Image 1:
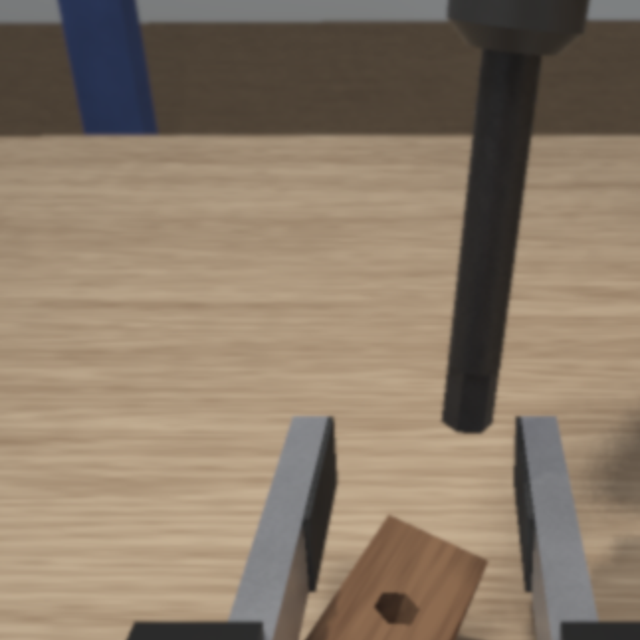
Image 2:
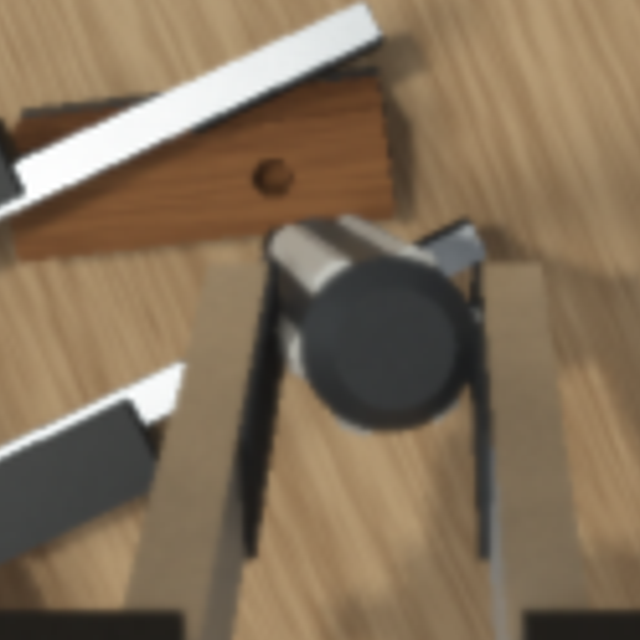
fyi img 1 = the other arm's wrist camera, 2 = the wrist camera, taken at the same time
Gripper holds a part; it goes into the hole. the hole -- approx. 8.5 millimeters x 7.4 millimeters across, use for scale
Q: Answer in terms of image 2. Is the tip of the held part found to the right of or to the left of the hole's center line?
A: Right

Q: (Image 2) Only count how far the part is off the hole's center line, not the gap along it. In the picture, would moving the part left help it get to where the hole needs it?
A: Yes

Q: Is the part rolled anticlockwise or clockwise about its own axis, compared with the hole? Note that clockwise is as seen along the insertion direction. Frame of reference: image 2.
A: Clockwise

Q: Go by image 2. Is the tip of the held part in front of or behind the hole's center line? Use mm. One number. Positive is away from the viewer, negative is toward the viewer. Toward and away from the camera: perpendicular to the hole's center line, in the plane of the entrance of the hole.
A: -0.6

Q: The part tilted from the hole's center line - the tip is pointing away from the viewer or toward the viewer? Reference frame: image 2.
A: Away

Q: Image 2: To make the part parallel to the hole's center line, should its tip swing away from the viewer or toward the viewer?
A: Toward

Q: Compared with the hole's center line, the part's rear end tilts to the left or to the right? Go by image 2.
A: Right
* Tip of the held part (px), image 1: (466, 425)
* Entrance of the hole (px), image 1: (396, 608)
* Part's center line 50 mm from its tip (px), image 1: (507, 87)
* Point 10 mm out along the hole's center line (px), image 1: (411, 569)
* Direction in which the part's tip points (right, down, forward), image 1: [-0.11, 0.90, 0.43]
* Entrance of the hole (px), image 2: (272, 178)
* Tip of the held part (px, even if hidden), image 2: (283, 247)
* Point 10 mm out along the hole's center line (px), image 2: (271, 194)
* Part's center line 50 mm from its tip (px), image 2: (317, 278)
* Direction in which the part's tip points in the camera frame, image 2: [-0.17, -0.13, 0.98]
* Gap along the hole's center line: 39.8 mm
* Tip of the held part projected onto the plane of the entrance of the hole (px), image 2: (288, 176)
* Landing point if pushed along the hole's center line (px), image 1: (403, 598)

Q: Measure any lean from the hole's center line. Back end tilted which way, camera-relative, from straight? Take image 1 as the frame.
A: Away from the camera.

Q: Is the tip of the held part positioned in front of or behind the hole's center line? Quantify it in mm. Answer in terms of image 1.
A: Behind, 2.9 mm

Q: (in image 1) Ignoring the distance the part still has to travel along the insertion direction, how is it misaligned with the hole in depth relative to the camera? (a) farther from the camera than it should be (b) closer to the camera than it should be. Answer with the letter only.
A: a

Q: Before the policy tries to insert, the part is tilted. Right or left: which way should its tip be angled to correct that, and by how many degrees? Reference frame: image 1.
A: Left, 12 degrees
